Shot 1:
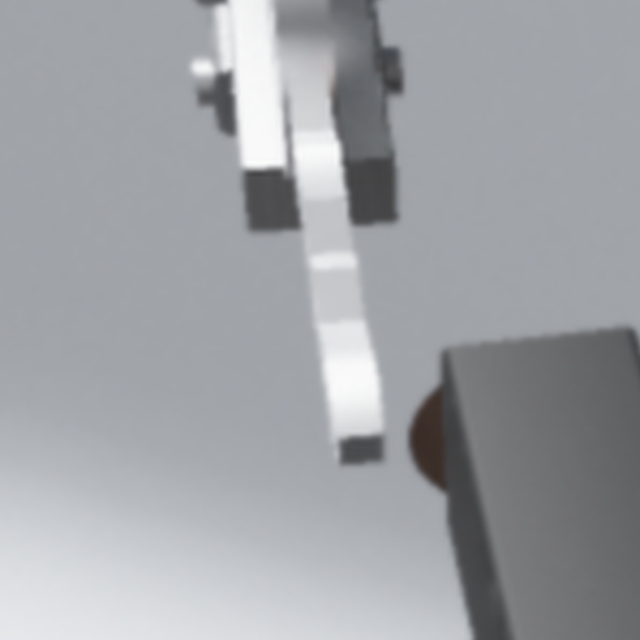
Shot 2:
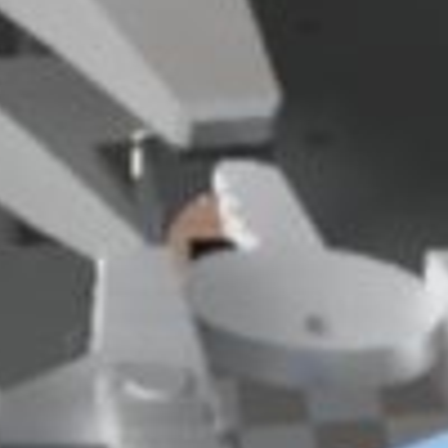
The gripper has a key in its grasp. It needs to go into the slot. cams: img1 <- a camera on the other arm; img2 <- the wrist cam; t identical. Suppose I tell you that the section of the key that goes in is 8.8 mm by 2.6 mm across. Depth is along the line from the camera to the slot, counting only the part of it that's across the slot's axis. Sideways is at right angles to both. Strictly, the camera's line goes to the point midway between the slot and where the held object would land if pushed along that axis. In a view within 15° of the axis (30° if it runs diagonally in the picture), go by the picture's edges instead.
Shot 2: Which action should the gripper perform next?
Move the key 4.6 mm left and 8.9 mm to the far side. Then push it straight in.
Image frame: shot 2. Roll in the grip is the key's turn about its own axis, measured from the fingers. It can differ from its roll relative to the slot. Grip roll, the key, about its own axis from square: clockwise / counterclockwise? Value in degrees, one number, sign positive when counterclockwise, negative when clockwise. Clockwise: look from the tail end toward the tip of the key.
0
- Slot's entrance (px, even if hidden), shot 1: (538, 429)
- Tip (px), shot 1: (361, 449)
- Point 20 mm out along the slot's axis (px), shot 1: (481, 198)
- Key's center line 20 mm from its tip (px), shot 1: (324, 214)
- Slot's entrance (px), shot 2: (228, 251)
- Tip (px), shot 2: (235, 171)
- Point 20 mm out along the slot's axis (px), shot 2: (255, 319)
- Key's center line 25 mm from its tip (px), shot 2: (273, 248)
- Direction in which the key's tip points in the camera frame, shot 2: [0.01, -0.22, 0.97]
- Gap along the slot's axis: 0.2 mm
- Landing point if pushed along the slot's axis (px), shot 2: (235, 170)
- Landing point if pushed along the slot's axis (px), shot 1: (361, 451)
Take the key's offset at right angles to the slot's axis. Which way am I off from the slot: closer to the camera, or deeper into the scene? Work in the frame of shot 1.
Closer to the camera.
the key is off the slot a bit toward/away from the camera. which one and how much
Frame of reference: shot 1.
toward, 0.7 mm
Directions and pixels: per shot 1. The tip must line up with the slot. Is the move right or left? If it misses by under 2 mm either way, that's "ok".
Right
